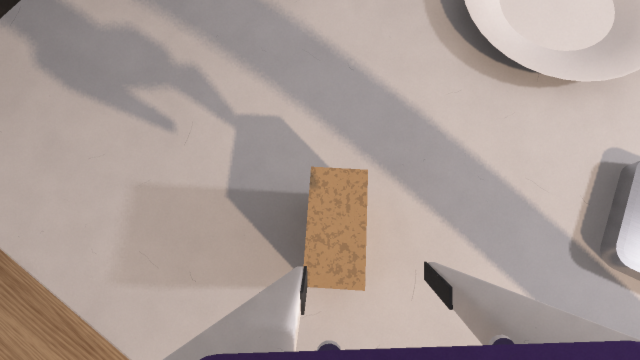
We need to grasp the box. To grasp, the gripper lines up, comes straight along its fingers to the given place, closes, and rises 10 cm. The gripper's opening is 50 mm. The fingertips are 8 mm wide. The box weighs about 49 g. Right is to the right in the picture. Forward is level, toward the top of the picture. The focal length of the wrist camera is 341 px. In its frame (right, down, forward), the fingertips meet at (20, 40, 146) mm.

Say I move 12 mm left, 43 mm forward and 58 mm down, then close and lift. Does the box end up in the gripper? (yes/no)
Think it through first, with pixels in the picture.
Open fingertips: (293, 204) and (372, 201)
Their height above the table: 69 mm
Way in: clear.
The fingers overlap it by 5 mm from their tips.
Width at the pads: 36 mm
Once gripped, the pads press on it about 5° from head-on.
Weight: about 49 g
Center of mass: (335, 233)
The pads can hold that.
Answer: yes
